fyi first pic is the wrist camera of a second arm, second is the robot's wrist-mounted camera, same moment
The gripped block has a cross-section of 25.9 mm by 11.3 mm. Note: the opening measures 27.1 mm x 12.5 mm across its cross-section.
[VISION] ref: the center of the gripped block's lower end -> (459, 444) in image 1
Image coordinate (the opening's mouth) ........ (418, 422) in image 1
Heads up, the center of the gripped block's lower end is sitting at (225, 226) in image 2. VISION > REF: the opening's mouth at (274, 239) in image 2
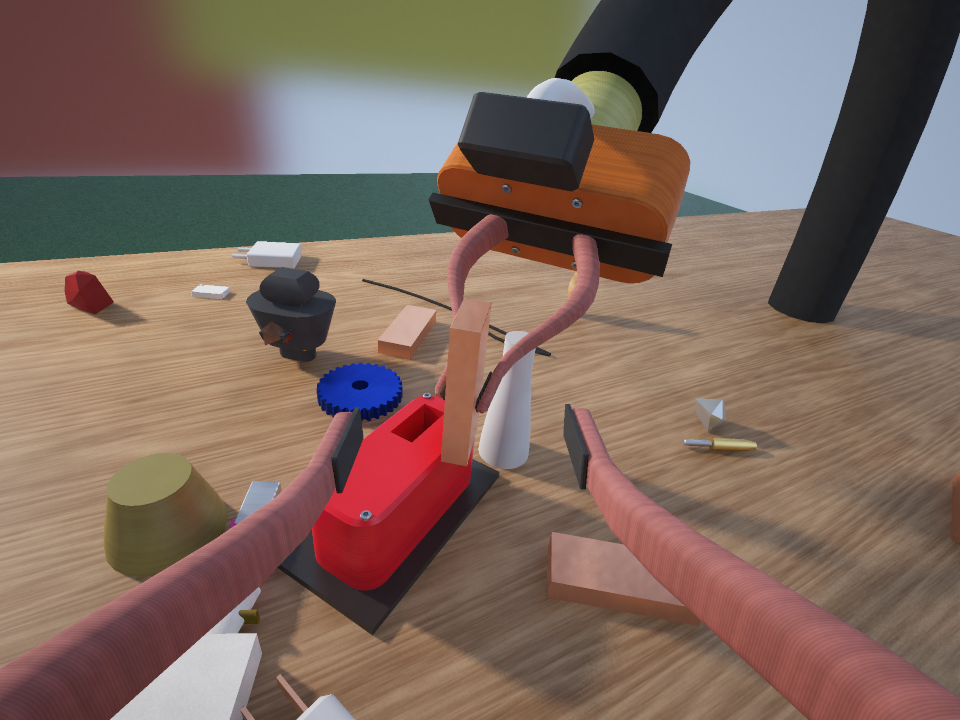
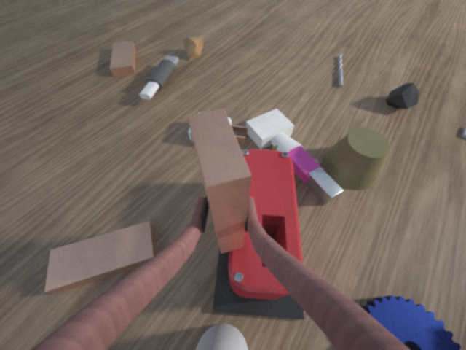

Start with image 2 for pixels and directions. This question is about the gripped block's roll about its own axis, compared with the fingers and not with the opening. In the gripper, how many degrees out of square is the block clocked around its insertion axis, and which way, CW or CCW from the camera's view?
16° CCW
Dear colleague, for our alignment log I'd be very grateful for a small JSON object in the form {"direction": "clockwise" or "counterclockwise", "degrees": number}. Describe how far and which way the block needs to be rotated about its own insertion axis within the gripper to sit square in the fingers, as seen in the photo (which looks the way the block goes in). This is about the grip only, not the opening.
{"direction": "clockwise", "degrees": 16}
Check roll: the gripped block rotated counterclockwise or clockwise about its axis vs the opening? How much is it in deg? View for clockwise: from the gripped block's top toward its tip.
counterclockwise, 21°
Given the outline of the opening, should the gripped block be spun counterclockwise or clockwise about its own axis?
clockwise
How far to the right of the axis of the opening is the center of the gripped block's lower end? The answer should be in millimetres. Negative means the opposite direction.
-26
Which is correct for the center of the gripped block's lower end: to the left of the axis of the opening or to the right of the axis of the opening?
left
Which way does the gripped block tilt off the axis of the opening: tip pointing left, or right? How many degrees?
0°
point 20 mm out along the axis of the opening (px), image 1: (419, 387)
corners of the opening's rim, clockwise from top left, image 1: (390, 431), (424, 403), (445, 412), (411, 442)
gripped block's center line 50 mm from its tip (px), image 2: (219, 172)
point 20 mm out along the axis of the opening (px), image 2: (281, 226)
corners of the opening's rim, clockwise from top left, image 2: (262, 214), (284, 216), (288, 268), (262, 266)
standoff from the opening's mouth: 3 mm
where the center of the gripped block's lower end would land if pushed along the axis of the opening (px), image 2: (225, 228)
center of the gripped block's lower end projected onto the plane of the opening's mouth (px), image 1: (459, 449)
